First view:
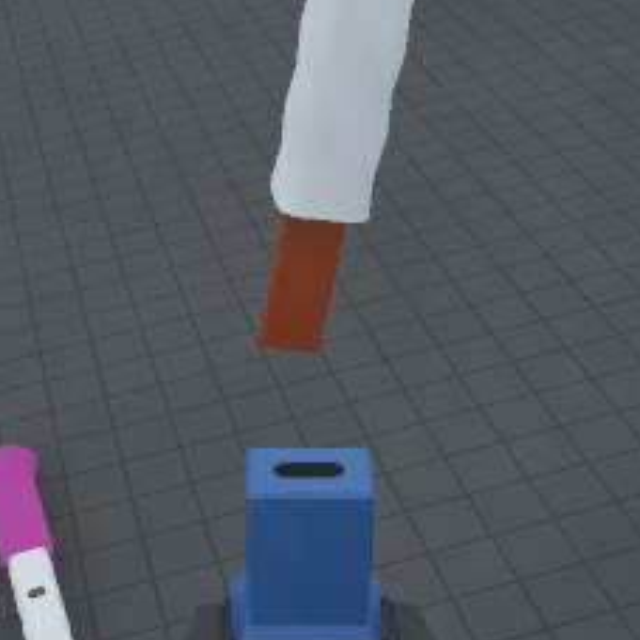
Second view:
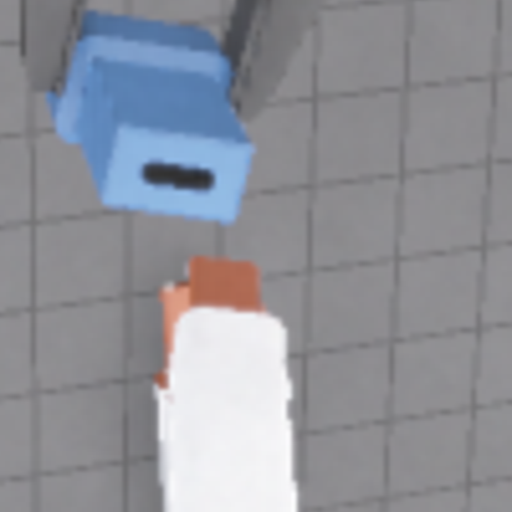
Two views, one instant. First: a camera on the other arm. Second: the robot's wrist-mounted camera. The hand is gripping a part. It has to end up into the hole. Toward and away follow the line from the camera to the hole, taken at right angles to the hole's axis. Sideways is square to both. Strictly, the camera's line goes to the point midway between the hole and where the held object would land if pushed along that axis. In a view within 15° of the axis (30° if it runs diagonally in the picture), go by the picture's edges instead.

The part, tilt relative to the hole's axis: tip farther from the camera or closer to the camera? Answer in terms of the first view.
Closer
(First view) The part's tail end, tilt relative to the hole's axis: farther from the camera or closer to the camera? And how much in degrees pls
4 deg farther
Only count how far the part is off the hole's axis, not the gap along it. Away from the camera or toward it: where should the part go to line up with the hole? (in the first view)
Toward it
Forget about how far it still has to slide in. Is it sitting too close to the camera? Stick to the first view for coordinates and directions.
No
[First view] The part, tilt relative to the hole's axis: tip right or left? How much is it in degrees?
10 deg left
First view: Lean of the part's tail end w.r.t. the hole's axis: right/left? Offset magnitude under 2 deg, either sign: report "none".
Right
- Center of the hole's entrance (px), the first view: [308, 470]
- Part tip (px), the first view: [288, 346]
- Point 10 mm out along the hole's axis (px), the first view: [310, 376]
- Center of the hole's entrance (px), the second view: [178, 176]
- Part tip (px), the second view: [224, 266]
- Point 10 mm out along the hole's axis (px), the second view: [201, 230]
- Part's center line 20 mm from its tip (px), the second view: [228, 401]
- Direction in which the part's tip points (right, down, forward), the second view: [0.04, -0.38, 0.92]
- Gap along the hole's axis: 12 mm
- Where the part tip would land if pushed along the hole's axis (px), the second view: [195, 201]
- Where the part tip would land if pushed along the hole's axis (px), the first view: [287, 456]
